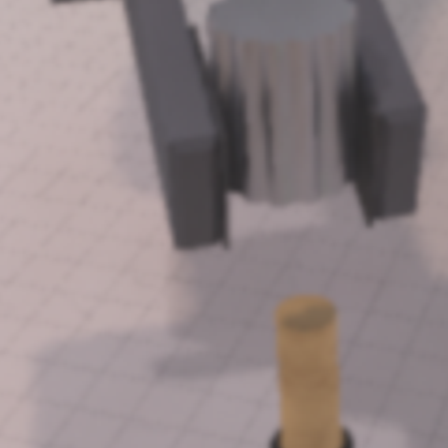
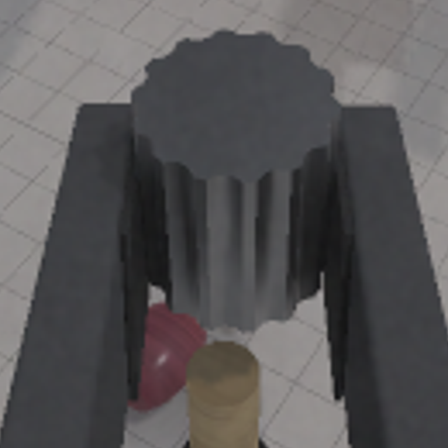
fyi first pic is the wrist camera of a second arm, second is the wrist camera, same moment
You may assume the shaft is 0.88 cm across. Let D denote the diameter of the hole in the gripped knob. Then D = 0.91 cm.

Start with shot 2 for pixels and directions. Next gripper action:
Move the gripped knob 1.6 mm left. Then push it straight on.
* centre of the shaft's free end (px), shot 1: [305, 312]
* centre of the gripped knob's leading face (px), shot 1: [287, 169]
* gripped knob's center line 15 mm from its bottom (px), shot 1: [283, 68]
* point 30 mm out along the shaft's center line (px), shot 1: [297, 125]
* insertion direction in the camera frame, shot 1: [0.03, 0.90, 0.44]
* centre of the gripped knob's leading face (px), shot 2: [236, 253]
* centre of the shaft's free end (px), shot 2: [223, 373]
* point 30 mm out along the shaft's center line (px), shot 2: [220, 216]
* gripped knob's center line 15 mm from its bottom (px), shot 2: [235, 159]
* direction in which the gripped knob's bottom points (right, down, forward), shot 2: [0.00, 0.73, 0.68]
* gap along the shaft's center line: 23.7 mm
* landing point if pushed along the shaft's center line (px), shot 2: [236, 372]
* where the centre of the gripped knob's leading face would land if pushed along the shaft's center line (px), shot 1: [294, 314]
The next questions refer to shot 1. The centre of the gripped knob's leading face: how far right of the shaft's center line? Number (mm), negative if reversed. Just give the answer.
-1.6
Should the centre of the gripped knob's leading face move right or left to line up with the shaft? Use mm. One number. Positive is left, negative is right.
-1.6
